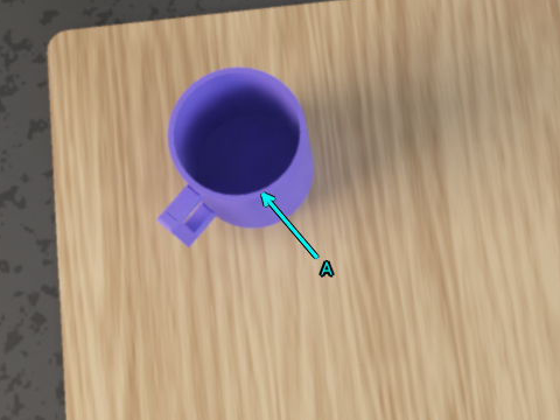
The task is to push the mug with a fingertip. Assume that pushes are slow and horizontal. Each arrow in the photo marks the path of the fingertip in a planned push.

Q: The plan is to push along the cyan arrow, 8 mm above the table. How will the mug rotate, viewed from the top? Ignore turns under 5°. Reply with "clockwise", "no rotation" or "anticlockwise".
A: no rotation
